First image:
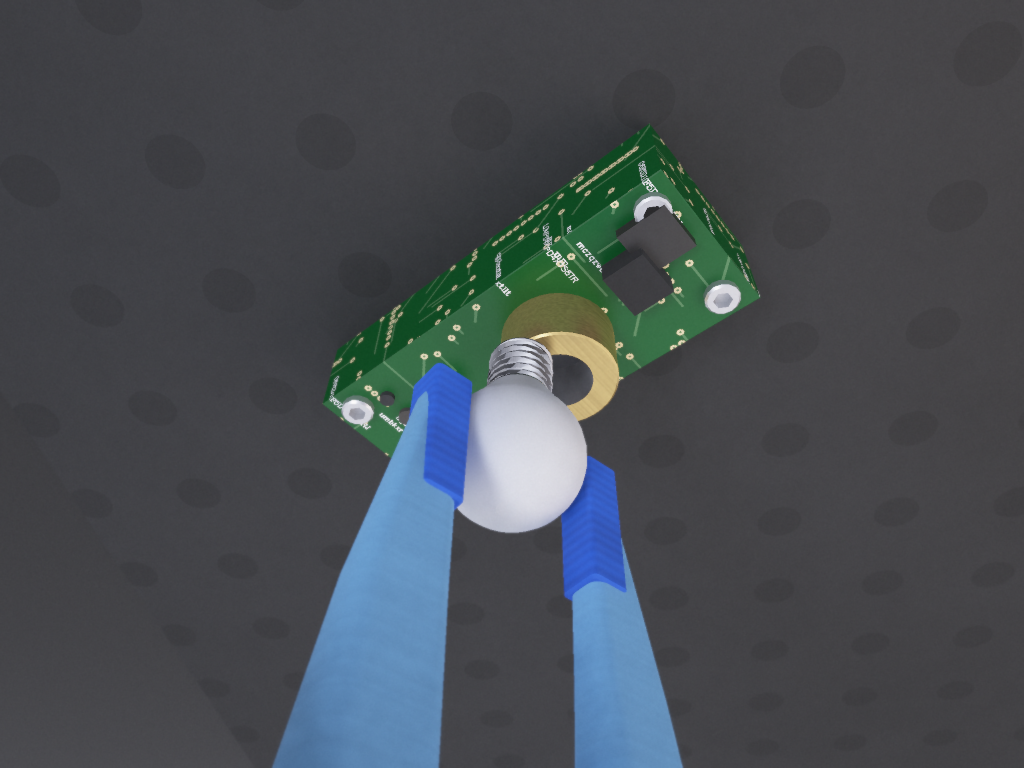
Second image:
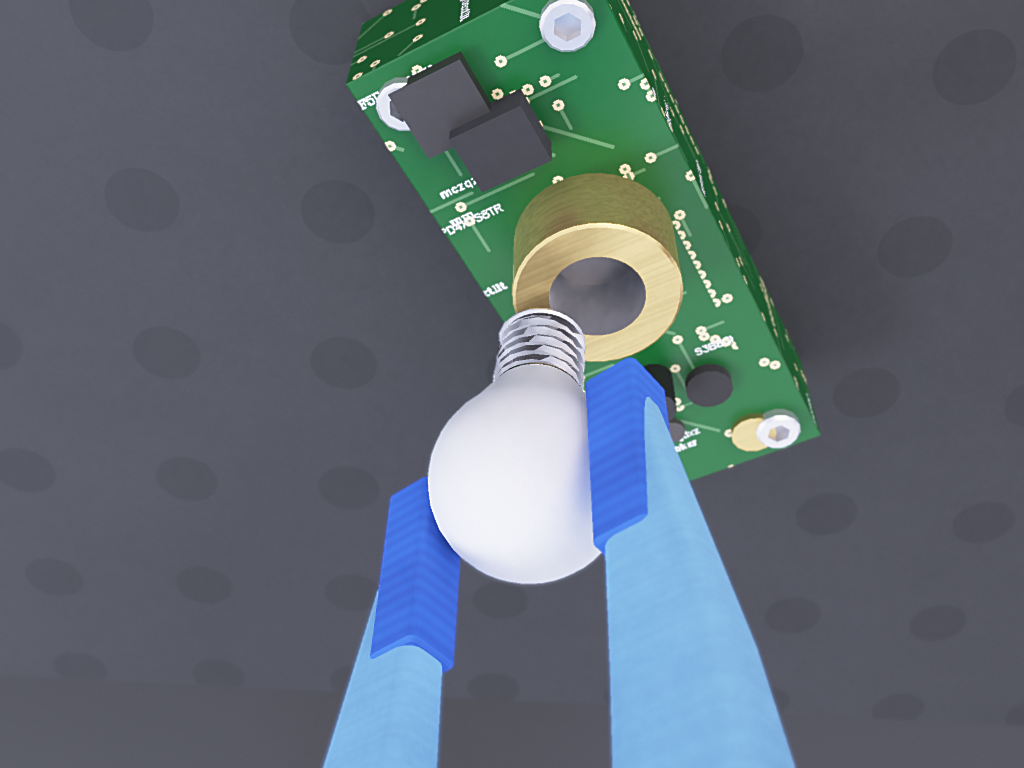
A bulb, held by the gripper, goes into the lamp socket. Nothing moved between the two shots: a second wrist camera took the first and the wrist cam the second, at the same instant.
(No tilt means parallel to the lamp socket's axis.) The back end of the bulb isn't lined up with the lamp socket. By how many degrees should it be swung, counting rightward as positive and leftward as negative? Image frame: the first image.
+3°
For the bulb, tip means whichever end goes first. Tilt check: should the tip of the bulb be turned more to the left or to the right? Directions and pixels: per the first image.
left
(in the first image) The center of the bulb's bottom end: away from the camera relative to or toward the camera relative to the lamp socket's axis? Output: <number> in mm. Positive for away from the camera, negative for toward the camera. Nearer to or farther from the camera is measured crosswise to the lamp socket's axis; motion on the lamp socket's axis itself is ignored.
-6
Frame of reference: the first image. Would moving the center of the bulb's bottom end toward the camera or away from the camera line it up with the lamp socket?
away
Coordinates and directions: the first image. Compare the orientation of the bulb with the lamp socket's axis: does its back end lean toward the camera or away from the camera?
toward
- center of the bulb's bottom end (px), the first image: [521, 362]
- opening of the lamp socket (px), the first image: [559, 381]
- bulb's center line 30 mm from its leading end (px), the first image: [510, 472]
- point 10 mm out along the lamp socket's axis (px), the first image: [560, 416]
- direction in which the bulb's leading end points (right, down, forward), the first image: [0.07, -0.60, 0.80]
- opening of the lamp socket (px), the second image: [597, 297]
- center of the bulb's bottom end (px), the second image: [542, 339]
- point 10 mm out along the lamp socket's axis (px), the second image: [600, 343]
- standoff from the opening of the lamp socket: 2 mm
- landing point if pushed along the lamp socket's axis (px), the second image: [542, 331]
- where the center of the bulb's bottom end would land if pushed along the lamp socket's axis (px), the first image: [521, 356]
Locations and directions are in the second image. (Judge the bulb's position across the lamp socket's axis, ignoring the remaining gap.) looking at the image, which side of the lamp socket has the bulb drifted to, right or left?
left
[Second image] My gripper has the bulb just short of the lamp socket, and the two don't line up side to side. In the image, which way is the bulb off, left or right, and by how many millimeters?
Left, 8 mm
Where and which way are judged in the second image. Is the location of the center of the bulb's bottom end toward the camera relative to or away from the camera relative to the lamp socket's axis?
away
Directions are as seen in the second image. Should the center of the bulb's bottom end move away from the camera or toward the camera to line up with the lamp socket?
toward
